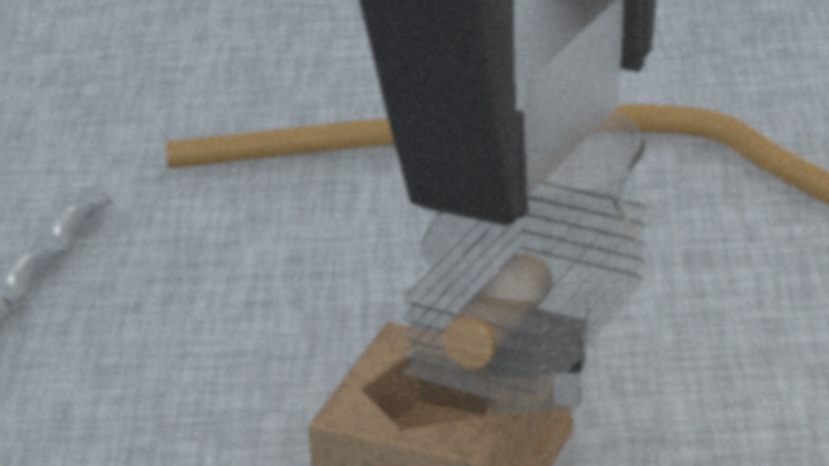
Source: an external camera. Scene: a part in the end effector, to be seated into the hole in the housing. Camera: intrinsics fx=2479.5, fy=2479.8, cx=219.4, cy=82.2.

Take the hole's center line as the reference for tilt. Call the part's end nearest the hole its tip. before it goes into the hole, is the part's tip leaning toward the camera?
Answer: yes
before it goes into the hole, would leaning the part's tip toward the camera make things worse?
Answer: yes
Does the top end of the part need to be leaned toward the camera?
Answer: Yes
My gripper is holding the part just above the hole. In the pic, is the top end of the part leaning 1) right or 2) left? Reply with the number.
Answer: 1
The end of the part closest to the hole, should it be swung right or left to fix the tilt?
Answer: It should be swung right.
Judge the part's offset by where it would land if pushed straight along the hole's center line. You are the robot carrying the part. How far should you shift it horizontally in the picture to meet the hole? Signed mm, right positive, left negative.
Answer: -14 mm
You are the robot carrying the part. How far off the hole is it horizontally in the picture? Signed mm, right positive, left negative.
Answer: +14 mm
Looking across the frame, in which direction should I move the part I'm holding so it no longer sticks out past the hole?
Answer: To the left.
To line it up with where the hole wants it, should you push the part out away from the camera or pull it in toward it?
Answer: Push out
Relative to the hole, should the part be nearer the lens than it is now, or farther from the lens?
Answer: Farther
